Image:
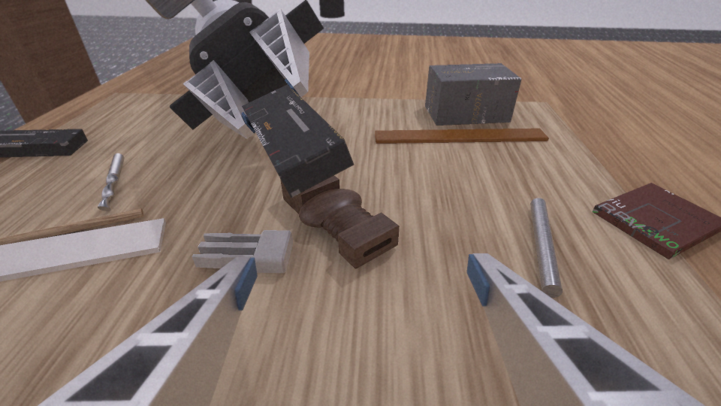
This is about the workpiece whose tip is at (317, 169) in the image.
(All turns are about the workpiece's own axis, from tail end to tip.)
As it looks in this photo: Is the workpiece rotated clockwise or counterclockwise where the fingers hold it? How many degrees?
Clockwise, 13 degrees

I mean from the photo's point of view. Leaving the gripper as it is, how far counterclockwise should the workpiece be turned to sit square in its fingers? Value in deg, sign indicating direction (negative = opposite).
+13

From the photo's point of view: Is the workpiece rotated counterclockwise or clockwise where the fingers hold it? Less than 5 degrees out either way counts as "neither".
Clockwise
